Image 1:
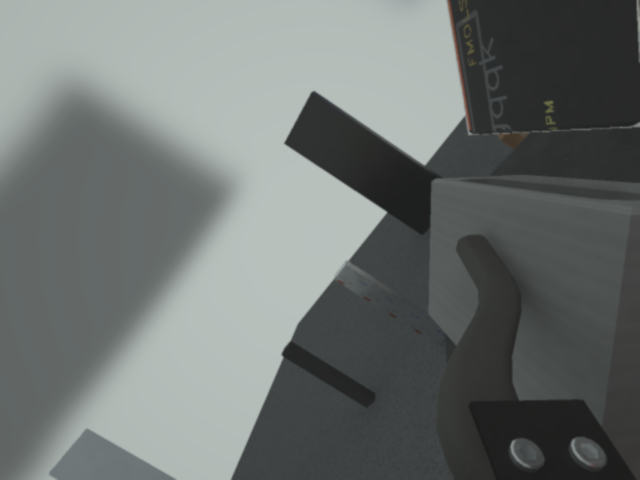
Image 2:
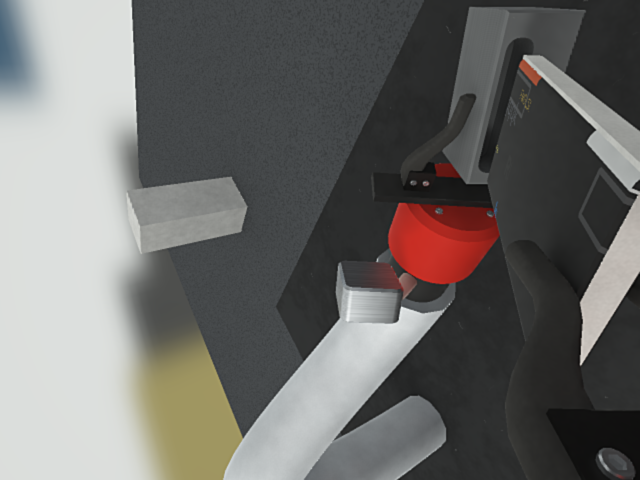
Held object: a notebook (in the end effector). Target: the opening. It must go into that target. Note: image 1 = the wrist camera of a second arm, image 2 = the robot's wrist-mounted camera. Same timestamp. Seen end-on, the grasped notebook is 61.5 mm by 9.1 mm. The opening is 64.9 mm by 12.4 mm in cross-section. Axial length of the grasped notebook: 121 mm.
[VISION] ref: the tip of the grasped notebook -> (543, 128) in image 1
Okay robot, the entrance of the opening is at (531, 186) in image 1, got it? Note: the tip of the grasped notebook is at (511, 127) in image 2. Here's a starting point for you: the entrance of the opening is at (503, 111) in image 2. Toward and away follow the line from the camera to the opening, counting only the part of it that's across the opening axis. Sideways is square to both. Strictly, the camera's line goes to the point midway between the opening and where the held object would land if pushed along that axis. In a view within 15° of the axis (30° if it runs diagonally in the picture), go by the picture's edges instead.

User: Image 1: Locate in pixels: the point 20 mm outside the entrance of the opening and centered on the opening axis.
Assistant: (537, 102)
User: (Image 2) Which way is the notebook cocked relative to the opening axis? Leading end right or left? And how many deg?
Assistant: Right, 13°
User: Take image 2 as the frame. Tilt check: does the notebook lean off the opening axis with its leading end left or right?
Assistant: Right
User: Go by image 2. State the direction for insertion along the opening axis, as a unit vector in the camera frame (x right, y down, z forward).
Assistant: [0.01, -0.54, 0.84]
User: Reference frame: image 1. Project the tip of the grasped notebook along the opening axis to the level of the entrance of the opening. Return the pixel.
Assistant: (538, 187)
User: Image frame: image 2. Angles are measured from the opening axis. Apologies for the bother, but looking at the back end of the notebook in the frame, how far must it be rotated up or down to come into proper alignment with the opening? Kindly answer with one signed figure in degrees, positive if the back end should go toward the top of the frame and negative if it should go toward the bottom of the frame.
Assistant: +2°
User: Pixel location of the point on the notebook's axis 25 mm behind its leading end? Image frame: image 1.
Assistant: (530, 12)
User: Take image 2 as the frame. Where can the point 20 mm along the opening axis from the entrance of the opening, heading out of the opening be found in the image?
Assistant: (521, 123)
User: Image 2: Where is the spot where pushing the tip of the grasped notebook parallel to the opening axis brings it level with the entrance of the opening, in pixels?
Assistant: (500, 119)
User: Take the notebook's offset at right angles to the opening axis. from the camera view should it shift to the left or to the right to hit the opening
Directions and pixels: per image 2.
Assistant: to the right
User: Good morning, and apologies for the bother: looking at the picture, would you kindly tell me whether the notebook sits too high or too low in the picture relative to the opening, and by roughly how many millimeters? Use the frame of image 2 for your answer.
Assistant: Too low, by 3.8 mm
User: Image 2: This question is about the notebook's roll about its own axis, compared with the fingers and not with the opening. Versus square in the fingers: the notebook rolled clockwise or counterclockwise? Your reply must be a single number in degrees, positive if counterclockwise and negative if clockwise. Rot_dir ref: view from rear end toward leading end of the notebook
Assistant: 0
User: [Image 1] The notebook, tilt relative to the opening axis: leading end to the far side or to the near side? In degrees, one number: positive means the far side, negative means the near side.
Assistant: +9
